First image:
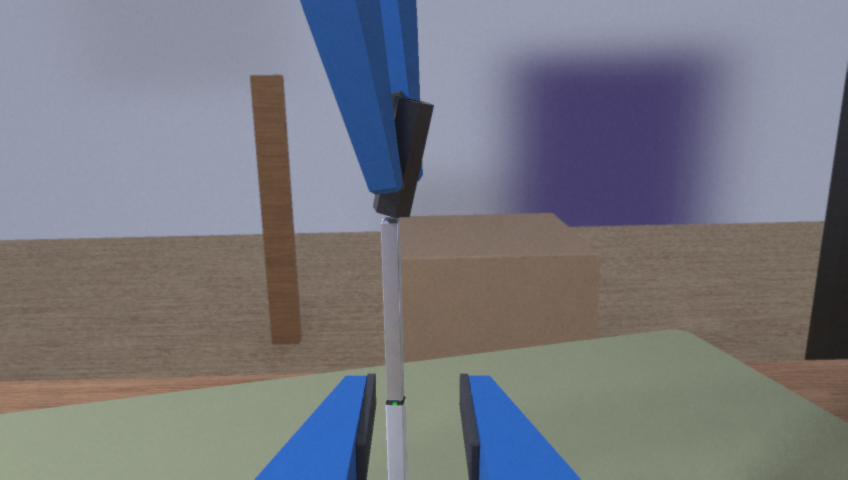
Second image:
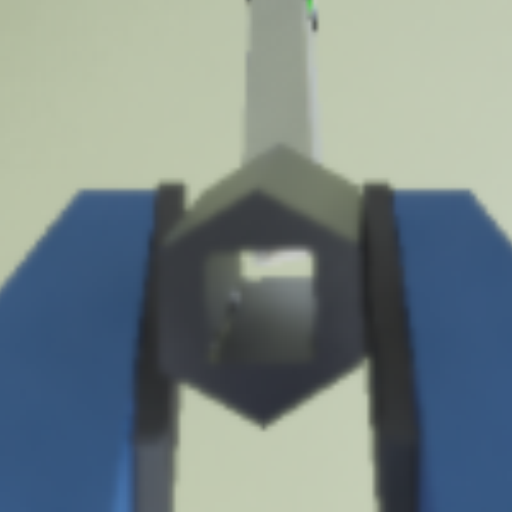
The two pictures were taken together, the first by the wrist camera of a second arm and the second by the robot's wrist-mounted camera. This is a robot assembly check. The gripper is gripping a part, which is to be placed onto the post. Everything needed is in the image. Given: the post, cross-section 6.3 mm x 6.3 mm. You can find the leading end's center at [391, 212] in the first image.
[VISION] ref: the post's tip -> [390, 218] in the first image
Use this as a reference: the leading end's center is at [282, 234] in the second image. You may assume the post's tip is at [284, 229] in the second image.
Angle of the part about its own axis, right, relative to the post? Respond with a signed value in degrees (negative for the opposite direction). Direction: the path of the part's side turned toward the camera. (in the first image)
-10

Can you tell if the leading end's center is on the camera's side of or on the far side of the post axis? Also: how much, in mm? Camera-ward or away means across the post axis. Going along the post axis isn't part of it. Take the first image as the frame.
0 mm
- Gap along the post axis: 2 mm
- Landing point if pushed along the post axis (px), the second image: [282, 225]

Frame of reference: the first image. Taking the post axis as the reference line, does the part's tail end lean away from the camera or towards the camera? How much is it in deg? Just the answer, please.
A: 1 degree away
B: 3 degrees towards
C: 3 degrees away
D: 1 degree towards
B
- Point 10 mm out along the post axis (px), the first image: [389, 191]
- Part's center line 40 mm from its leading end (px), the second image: [260, 304]
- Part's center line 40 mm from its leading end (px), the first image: [413, 103]
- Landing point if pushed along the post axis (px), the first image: [391, 218]
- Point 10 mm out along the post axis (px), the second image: [285, 273]
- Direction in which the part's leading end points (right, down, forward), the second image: [0.04, 0.14, 0.99]

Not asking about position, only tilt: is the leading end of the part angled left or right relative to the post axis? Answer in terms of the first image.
Left

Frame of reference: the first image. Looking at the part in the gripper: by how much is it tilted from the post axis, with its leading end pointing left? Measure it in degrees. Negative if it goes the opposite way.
13

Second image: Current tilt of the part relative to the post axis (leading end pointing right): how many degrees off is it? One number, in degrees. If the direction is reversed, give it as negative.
2

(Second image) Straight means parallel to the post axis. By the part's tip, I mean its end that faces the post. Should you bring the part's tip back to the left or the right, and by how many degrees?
The left, 2°
